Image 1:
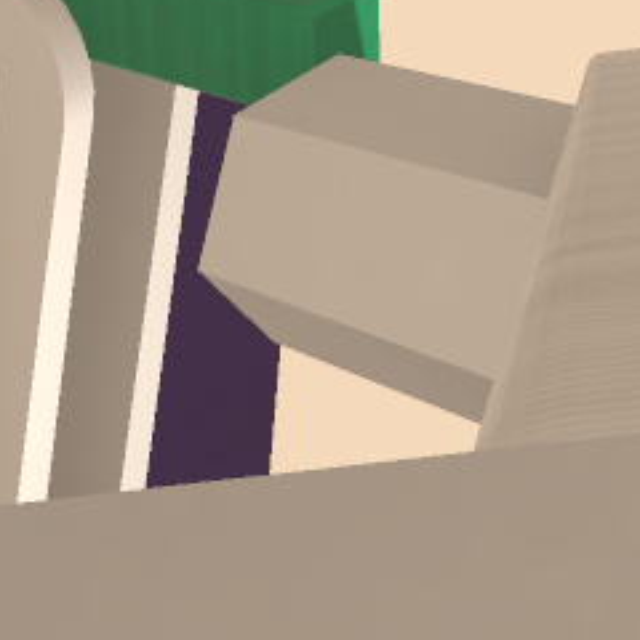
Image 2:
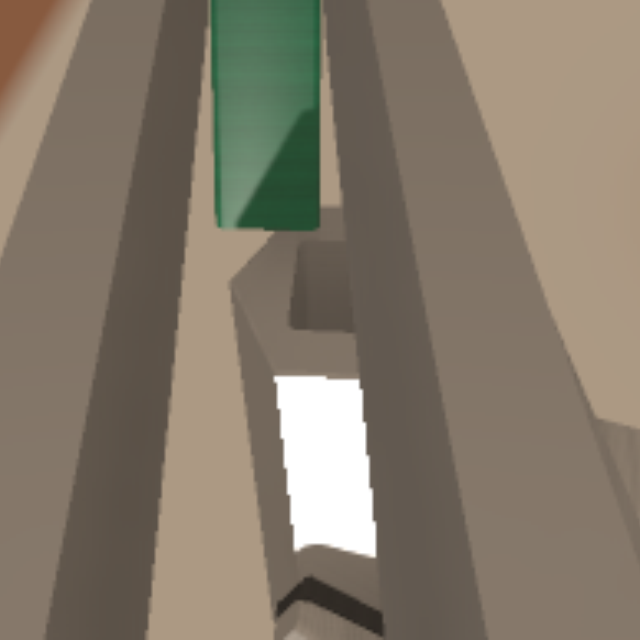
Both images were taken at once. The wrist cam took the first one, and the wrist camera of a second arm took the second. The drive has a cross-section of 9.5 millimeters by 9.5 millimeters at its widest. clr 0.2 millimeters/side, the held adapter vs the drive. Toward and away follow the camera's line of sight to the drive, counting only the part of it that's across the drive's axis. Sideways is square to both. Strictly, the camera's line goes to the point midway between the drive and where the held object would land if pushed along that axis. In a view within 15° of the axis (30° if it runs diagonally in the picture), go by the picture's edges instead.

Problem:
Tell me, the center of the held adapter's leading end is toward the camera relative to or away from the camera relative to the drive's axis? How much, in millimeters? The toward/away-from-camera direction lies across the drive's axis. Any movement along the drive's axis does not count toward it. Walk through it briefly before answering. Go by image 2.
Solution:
Image 2: leading end at x=348, y=285, drive at x=269, y=199
Image 1: leading end at x=304, y=194, drive at x=348, y=49
Let g be the gap along the axis, d the offset away from image 2's camera, and s the offset to the right in image 2
s ≈ 7.3 mm
In image 2 it looks 7.2 mm out along the axis: 0.75 g - 0.66 d + 0.02 s = 7.2
In image 1 it looks 11.3 mm across the axis (down is positive): -0.89 d + 0.46 s = 11.3
Solving: g = 1.6 mm, d = -8.9 mm
Answer: Toward, 8.9 mm
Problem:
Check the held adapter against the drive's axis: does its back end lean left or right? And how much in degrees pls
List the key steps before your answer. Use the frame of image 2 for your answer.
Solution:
Leading end at x=348, y=285
30 mm back along its center line: x=366, y=508
If it were straight, that would be at x=344, y=527
The difference has a component of 22.9 px right
At about 10.37 px/mm, that's 22.9 / 10.37 = 2.2 mm
Its back end leans asin(2.2 / 30) = 4° that way, so its leading end points left
Answer: Right, 4 deg
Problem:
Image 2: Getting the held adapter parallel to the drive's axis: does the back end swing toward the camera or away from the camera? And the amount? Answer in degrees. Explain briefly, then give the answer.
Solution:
Leading end at x=348, y=285
30 mm back along its center line: x=366, y=508
If it were straight, that would be at x=344, y=527
The difference has a component of 17.9 px away from the camera
At about 9.48 px/mm, that's 17.9 / 9.48 = 1.9 mm
Its back end leans asin(1.9 / 30) = 4° that way, so its leading end points toward the camera
Answer: Toward, 4 deg
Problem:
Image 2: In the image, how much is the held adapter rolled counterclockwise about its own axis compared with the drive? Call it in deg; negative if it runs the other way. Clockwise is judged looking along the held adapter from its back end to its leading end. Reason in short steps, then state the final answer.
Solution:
Across its leading end, its midline runs from x=236, y=280 to x=464, y=290
Matched to the drive, that would run from x=235, y=289 to x=463, y=281
So it's rolled about 6° counterclockwise
Answer: 6
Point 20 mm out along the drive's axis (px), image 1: x=561, y=101
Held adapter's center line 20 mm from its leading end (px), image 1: x=512, y=257
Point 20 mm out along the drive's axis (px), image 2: x=270, y=360
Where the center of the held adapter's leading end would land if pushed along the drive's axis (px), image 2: x=348, y=272
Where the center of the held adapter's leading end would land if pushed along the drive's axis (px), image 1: x=290, y=189
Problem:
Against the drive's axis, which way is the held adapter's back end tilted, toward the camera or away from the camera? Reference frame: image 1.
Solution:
Toward
